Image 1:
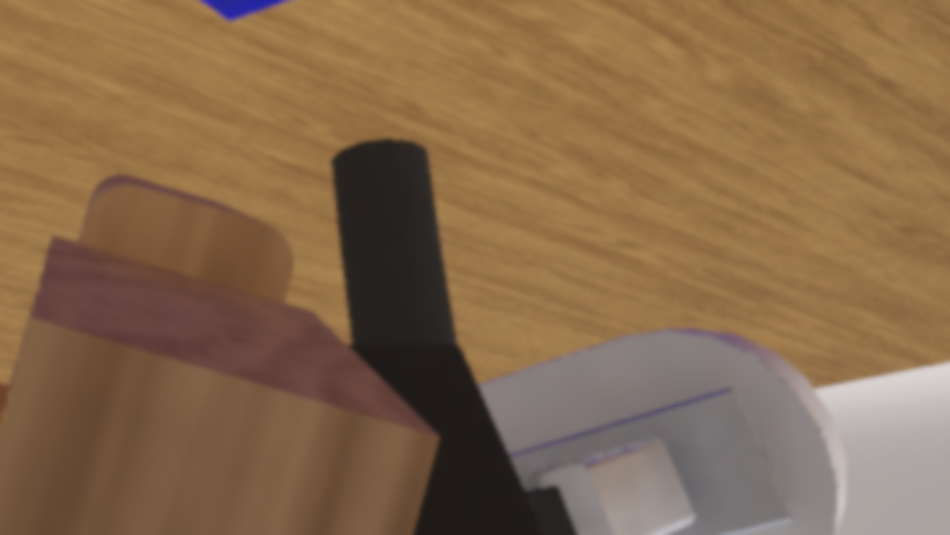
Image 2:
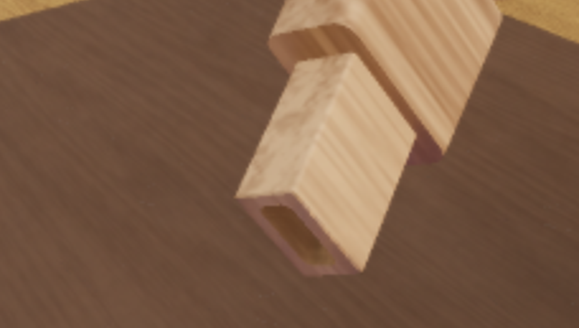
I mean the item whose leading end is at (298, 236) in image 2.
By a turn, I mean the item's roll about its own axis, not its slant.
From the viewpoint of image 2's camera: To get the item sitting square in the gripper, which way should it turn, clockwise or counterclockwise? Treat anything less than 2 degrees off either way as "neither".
Clockwise
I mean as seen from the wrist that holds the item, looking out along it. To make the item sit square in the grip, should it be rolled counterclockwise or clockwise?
Counterclockwise
